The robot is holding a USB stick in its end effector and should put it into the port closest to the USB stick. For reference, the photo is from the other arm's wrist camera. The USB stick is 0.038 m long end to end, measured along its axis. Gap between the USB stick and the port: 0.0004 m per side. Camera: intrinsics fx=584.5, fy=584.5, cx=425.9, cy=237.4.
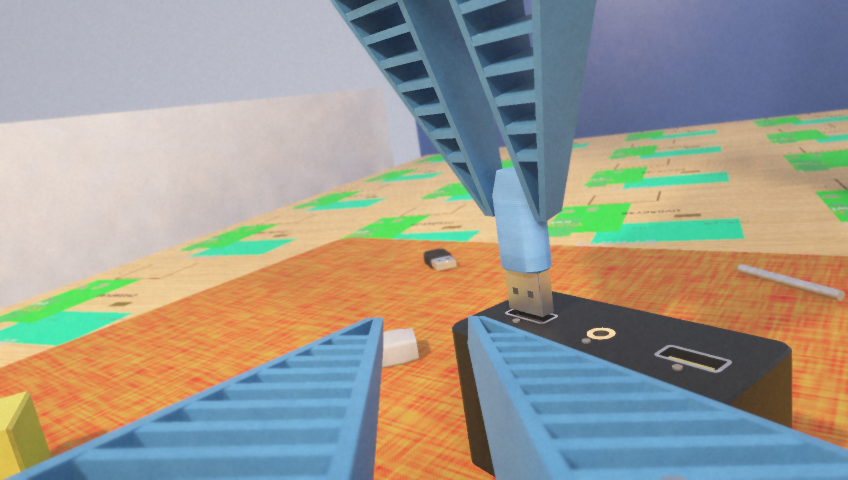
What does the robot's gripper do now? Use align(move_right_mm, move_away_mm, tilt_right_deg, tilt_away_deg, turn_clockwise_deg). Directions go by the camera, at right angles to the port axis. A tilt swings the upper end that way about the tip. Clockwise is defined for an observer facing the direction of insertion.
align(-0.3, 0.3, 0, 0, 0)
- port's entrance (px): (530, 314)
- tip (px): (531, 310)
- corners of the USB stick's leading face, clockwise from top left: (509, 308), (520, 303), (554, 312), (542, 317)
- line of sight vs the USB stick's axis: 69°
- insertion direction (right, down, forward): [0.15, 0.96, 0.23]
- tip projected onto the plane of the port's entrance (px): (531, 314)
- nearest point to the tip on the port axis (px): (530, 310)
